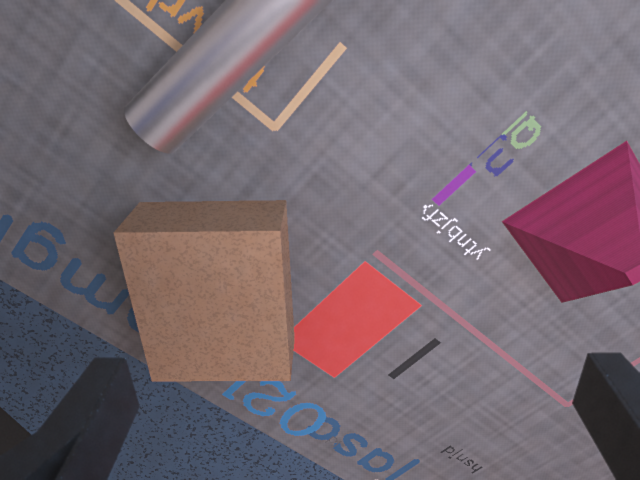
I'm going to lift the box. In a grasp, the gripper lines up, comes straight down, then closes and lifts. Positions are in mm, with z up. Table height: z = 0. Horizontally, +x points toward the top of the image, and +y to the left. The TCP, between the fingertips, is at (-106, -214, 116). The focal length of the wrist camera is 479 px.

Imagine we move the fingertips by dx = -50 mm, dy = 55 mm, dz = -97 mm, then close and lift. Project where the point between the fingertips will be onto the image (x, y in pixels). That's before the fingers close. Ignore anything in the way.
(214, 299)

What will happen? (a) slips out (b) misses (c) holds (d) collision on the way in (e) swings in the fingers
c

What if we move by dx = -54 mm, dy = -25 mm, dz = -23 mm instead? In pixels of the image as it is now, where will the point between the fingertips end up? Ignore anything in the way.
(428, 458)
